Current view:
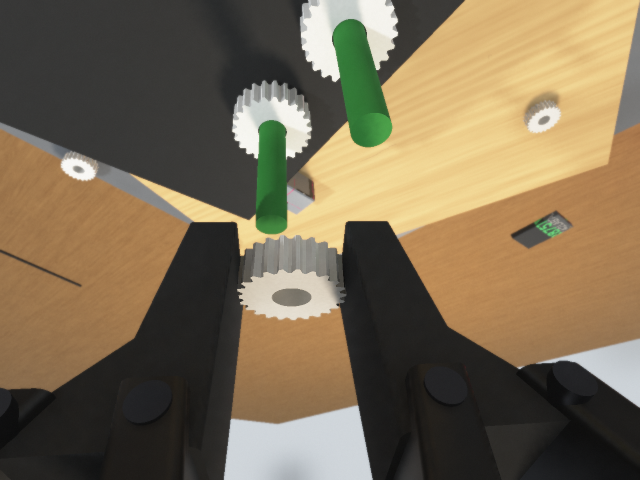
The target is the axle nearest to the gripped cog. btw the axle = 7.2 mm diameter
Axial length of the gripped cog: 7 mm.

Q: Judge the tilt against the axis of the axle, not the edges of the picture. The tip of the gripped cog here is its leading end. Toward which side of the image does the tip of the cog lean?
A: Right
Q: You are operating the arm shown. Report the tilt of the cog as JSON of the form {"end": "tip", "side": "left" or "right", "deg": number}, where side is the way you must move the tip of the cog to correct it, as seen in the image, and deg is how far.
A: {"end": "tip", "side": "left", "deg": 2.1}
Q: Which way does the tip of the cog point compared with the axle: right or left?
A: Right
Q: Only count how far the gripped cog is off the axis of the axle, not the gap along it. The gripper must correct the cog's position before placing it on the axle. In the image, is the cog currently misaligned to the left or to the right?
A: To the right
